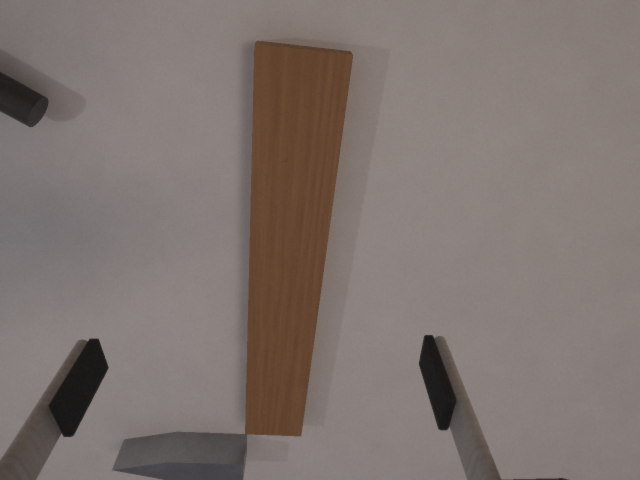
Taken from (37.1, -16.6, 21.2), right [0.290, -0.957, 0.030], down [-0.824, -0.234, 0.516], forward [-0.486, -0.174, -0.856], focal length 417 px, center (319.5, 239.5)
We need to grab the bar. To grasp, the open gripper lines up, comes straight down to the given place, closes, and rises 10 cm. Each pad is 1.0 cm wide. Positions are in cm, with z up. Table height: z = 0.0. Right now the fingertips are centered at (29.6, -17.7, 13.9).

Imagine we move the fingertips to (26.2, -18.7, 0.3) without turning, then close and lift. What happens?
It's held firmly, and lifts cleanly.
